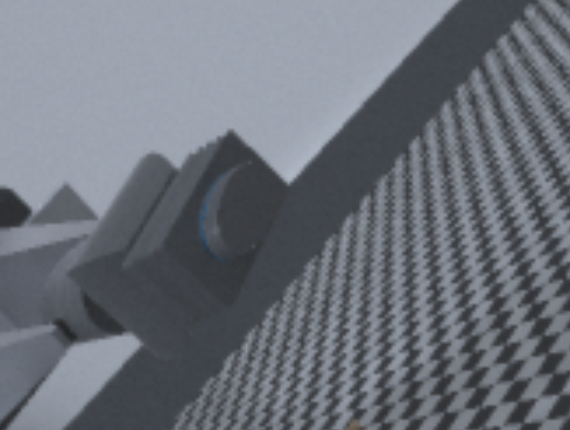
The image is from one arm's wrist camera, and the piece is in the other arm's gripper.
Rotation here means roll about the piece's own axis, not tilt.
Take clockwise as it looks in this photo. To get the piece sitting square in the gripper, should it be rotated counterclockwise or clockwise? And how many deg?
Clockwise, 7°
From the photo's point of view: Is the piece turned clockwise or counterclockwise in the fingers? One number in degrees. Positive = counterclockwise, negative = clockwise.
+7
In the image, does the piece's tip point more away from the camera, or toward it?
Toward
